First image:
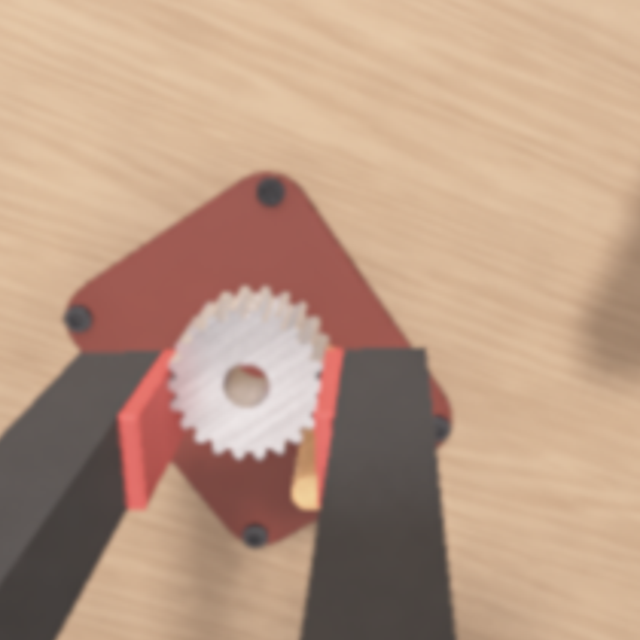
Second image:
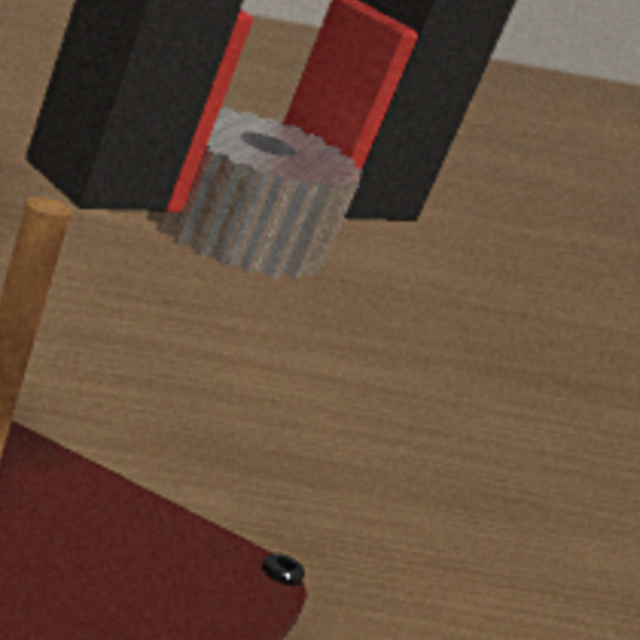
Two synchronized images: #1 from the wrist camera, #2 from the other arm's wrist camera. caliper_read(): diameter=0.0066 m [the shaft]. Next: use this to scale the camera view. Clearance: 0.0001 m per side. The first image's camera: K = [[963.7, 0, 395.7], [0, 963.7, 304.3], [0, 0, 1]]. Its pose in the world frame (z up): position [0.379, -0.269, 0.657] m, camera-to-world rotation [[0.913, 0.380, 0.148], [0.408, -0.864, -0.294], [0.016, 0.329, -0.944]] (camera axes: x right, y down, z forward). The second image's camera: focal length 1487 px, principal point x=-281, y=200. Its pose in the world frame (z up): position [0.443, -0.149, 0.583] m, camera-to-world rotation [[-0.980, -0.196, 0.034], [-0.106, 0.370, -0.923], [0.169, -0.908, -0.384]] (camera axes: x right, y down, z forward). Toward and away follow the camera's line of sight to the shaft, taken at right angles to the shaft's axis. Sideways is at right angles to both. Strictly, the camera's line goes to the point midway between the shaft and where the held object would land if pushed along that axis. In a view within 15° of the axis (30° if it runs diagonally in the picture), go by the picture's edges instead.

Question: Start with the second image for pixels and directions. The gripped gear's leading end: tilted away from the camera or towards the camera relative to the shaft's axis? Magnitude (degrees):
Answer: 2° away

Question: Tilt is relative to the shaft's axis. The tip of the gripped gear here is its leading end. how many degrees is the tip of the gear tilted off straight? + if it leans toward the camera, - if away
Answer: -2°

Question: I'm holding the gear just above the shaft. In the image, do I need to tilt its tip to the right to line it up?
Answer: Yes

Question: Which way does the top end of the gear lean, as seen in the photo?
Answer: Right

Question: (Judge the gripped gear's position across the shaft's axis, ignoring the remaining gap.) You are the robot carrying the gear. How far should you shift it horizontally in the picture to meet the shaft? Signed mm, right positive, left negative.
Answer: -24 mm

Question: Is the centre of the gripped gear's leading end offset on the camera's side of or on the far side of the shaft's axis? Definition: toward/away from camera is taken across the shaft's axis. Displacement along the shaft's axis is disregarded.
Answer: camera's side

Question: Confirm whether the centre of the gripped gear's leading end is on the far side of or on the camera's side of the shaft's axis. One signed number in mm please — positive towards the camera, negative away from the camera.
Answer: +20
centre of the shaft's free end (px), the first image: x=310, y=493
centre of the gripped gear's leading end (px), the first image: x=258, y=356
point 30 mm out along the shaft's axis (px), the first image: x=297, y=598
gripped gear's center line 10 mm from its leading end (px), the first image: x=248, y=379
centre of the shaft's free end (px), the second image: x=48, y=206
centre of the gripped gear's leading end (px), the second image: x=232, y=233
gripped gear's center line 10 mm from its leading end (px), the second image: x=260, y=163
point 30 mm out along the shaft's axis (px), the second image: x=104, y=9
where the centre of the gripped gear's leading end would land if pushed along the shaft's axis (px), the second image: x=208, y=305
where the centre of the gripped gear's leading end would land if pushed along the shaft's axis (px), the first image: x=265, y=332

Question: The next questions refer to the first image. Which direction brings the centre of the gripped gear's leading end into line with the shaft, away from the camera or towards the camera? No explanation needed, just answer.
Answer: away

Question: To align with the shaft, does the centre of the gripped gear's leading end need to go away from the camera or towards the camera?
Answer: away
